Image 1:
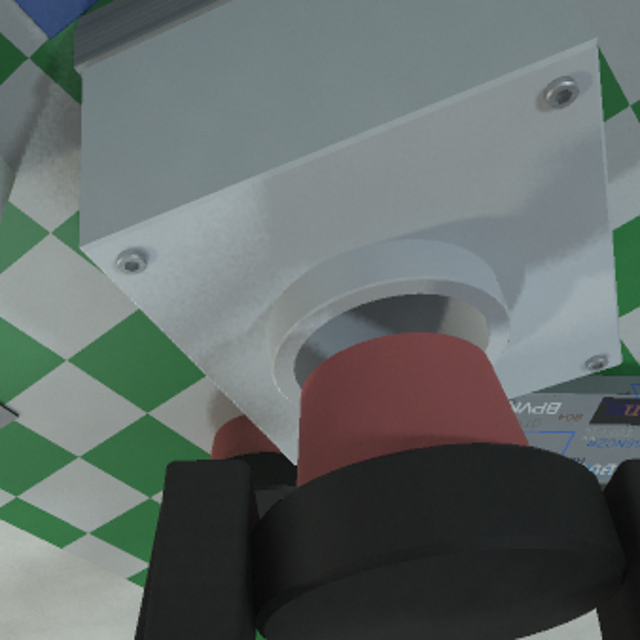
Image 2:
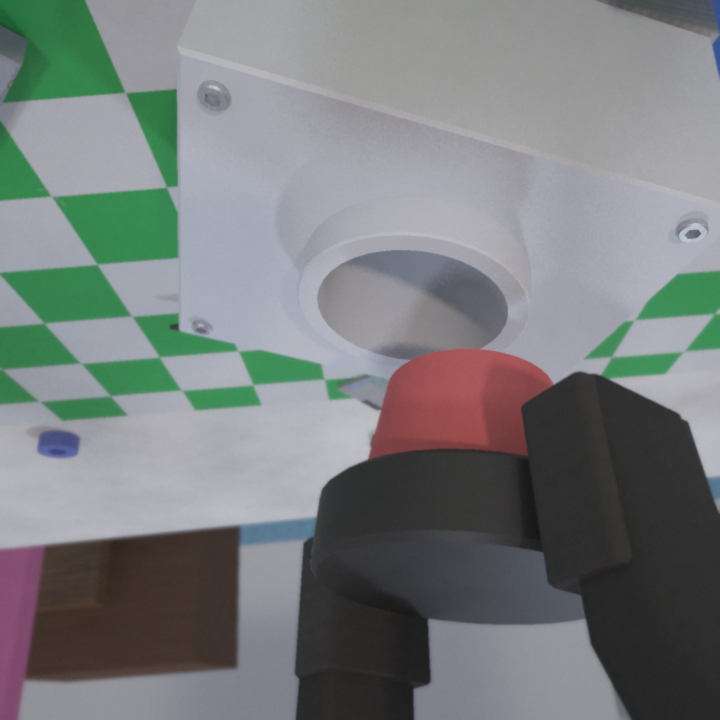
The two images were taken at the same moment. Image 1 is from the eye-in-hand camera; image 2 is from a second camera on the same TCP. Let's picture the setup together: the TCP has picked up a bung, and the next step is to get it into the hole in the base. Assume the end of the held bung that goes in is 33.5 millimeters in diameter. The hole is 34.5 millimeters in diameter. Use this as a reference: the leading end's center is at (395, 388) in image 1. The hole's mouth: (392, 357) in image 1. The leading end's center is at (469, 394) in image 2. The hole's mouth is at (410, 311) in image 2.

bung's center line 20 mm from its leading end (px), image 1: (420, 513)
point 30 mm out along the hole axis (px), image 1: (434, 519)
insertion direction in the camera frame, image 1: [-0.15, -0.81, 0.57]
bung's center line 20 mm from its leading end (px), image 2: (467, 503)
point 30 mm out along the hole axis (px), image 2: (393, 466)
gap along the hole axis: 13.4 mm
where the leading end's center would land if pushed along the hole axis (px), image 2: (472, 330)
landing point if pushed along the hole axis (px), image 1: (377, 317)
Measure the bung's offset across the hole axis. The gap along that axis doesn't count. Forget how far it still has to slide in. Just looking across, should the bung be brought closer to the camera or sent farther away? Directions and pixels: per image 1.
farther away
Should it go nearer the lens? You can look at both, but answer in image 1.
No
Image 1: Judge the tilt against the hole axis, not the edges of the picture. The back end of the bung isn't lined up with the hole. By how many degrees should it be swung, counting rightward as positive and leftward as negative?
+3°
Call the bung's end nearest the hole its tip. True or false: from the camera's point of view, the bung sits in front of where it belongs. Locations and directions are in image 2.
False
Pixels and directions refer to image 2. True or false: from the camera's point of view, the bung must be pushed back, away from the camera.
False
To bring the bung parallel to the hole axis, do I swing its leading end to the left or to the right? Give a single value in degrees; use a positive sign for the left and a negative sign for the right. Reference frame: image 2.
-1
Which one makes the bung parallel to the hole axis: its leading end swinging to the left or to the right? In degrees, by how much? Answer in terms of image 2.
1 degree right
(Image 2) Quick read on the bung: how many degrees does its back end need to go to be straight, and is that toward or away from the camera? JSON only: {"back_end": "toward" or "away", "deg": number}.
{"back_end": "away", "deg": 2}
